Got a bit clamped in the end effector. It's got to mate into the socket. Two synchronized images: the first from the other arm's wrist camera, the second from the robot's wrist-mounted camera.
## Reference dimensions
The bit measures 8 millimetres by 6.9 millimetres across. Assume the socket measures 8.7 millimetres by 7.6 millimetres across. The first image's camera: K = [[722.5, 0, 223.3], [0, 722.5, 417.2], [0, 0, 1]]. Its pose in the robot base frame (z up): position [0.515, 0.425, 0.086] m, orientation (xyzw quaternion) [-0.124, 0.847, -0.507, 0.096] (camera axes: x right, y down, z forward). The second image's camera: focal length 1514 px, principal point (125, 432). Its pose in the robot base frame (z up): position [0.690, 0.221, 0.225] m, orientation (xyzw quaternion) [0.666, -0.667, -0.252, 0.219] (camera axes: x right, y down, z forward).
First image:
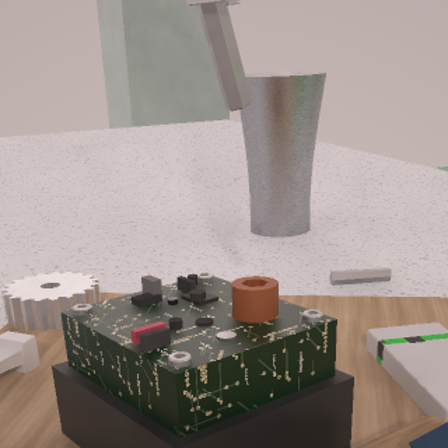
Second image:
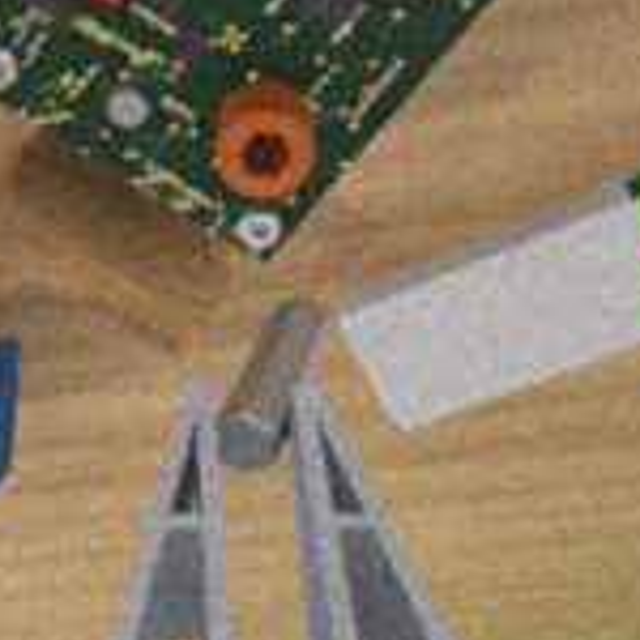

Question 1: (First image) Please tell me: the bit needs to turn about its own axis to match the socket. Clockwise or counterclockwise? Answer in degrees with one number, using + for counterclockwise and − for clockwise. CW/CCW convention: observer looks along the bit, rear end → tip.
+23

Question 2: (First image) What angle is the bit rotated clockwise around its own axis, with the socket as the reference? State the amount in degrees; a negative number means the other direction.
+23

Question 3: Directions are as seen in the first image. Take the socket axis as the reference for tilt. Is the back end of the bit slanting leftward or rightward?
It slants leftward.

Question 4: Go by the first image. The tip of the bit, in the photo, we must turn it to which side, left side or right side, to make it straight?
left

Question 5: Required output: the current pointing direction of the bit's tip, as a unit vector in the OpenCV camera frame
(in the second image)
[0.28, -0.45, 0.85]

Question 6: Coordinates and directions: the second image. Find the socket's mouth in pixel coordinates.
(265, 155)

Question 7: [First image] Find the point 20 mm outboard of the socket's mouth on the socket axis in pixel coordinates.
(253, 219)

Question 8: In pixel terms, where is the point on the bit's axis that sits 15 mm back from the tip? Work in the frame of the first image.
(224, 51)

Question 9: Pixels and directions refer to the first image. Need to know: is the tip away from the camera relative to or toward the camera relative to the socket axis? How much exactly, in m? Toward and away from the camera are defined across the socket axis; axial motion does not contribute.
0.0043 m away

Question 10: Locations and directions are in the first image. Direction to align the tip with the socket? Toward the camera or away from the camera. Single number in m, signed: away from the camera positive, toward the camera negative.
-0.0043

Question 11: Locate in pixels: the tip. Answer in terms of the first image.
(239, 106)

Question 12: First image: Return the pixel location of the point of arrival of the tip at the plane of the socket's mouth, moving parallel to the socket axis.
(243, 279)

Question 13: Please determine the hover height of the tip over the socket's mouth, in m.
0.0514

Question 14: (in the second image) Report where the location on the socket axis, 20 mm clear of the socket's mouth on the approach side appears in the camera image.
(269, 223)

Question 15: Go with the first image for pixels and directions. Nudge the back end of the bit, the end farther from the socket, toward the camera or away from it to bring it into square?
Away from it

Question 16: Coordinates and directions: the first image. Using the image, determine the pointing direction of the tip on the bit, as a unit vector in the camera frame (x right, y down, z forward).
[0.28, 0.75, 0.59]

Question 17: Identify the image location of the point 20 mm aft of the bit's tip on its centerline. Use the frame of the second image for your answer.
(270, 389)

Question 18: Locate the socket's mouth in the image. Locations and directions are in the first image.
(254, 282)

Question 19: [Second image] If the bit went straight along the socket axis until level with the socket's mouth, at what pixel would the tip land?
(286, 128)

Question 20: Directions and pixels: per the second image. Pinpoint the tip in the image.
(303, 321)

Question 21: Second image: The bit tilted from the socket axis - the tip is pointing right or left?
right

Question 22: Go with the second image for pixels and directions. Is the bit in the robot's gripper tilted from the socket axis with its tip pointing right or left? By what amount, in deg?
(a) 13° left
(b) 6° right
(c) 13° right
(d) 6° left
c
